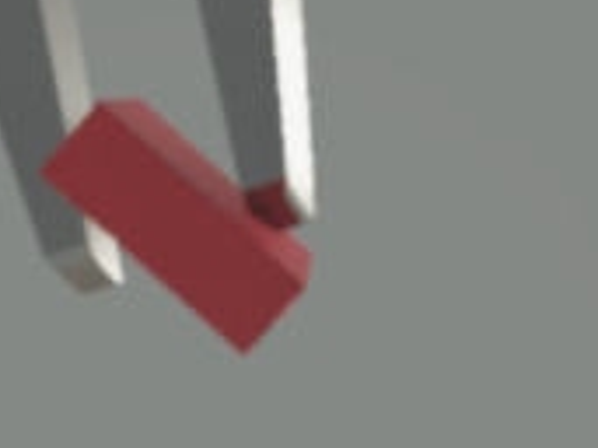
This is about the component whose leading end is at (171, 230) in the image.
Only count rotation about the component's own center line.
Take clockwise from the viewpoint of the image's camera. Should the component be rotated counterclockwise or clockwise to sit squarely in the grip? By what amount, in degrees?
Clockwise, 30°
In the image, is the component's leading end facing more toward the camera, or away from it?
Toward
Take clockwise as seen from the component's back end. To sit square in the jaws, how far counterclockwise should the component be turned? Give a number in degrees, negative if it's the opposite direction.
30
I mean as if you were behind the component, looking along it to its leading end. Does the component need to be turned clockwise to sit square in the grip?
No
